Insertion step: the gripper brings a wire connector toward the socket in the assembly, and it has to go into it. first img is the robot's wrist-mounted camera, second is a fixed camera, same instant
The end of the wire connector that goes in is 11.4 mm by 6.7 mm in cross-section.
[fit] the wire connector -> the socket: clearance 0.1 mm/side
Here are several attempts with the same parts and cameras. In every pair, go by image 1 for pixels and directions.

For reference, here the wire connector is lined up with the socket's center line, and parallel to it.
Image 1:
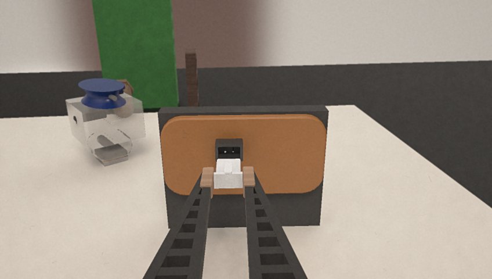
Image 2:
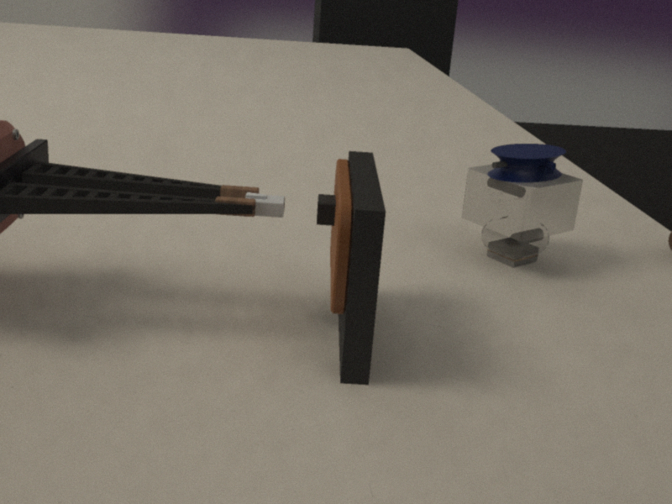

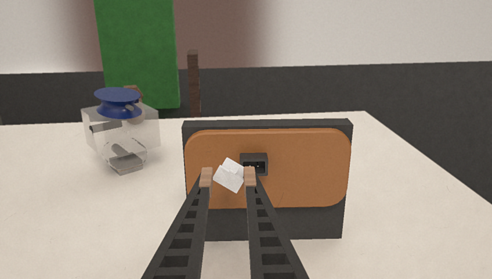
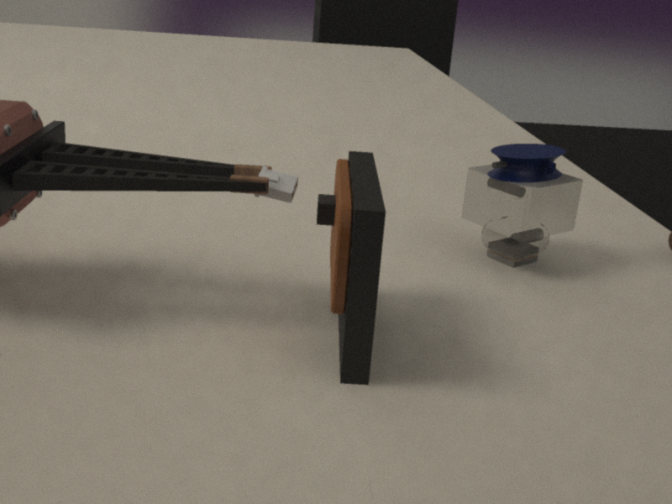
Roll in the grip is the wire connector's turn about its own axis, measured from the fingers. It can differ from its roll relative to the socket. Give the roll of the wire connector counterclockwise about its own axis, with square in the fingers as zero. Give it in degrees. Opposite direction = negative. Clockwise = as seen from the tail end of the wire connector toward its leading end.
-30
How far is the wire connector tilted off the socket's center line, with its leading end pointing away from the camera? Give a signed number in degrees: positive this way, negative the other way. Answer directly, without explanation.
8
